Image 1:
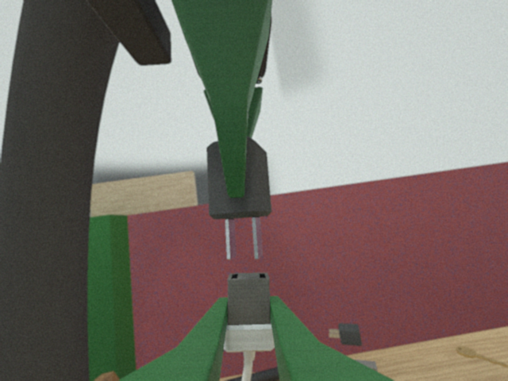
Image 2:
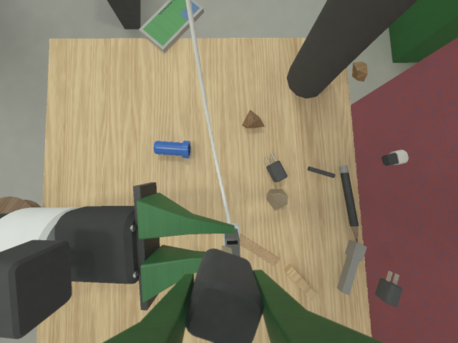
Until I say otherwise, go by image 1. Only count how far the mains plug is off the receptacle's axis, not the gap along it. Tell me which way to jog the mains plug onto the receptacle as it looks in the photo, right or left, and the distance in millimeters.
Right, 1 millimeter
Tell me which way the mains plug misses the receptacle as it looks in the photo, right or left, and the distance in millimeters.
Left, 1 millimeter
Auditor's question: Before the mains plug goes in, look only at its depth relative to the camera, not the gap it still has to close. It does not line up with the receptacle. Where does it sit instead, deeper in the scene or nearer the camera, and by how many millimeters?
Nearer the camera, 7 mm
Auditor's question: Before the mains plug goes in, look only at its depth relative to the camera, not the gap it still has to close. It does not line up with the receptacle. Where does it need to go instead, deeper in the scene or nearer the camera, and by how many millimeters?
Deeper in the scene, 7 mm
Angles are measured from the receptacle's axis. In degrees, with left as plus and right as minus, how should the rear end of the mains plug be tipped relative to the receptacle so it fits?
-3°
